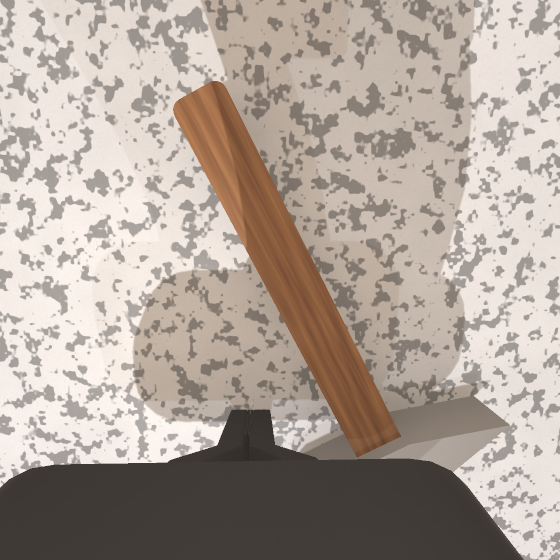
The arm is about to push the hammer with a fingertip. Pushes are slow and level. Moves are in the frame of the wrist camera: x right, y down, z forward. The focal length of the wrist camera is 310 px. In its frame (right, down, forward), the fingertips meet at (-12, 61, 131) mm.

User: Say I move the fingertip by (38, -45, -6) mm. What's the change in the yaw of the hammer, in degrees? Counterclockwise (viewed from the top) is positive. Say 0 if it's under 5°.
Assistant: -26

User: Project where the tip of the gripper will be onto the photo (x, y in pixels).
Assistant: (344, 320)

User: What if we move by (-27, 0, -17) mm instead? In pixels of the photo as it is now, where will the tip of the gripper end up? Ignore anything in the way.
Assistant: (172, 446)

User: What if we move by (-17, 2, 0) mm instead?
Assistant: (210, 428)

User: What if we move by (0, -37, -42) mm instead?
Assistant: (236, 364)
